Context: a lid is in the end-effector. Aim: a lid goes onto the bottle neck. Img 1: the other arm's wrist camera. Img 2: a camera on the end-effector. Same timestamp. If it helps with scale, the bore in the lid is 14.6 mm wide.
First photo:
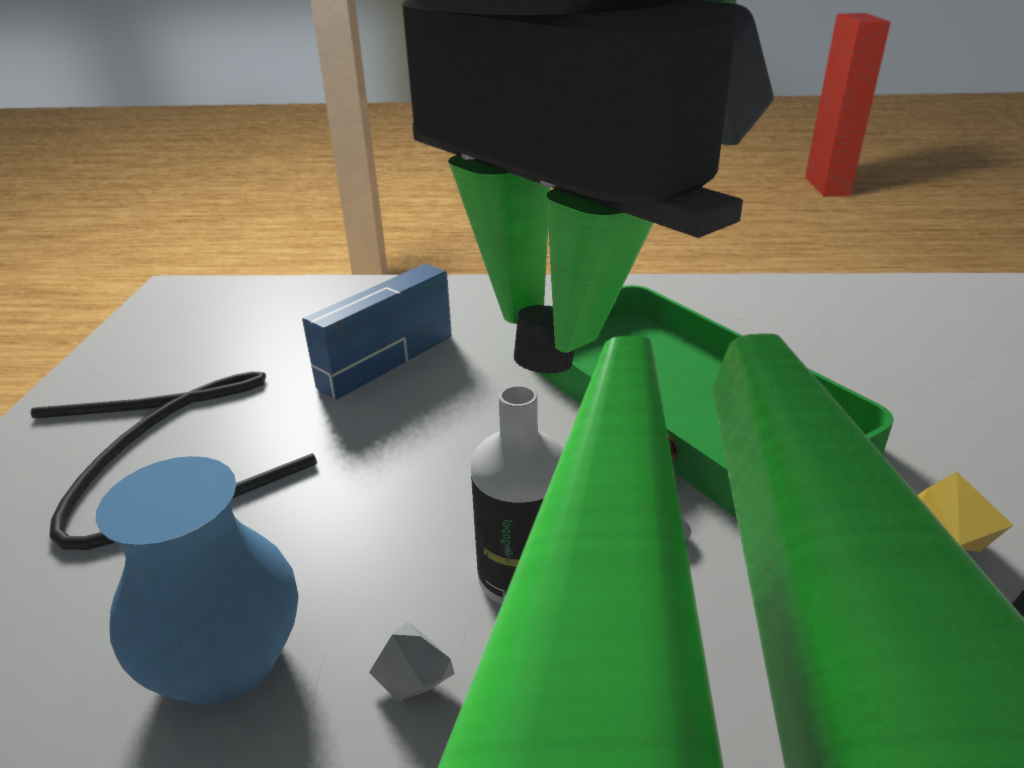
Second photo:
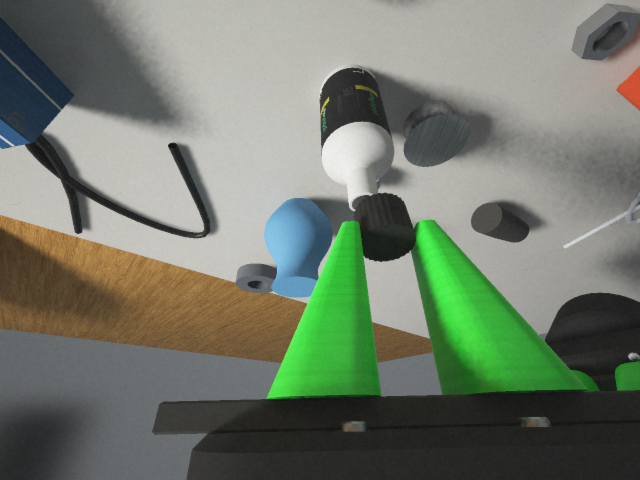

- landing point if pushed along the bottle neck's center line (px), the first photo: (542, 390)
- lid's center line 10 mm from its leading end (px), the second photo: (384, 232)
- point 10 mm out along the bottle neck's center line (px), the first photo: (517, 369)
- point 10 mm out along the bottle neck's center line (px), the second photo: (367, 222)

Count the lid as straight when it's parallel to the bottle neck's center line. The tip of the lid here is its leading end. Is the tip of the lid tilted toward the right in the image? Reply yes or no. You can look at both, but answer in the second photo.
no
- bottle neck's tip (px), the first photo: (518, 395)
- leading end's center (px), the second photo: (379, 213)
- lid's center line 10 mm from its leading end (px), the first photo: (546, 332)
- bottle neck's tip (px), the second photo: (364, 203)
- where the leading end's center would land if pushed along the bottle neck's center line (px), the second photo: (375, 190)

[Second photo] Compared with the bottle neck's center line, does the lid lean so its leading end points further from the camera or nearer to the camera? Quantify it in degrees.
8° further

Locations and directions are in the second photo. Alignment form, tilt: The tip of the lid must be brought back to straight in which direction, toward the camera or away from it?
The tip must be brought back 8° toward the camera.

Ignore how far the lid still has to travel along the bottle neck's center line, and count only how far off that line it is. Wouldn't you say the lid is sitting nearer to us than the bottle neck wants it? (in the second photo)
Yes

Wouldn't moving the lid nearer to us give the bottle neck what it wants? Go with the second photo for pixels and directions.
No
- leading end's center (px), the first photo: (542, 360)
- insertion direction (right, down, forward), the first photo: [0.02, 0.84, 0.54]

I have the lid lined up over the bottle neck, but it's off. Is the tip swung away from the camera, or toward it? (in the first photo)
Toward the camera.

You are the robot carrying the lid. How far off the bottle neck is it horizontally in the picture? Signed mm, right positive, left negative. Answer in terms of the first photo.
+8.2 mm
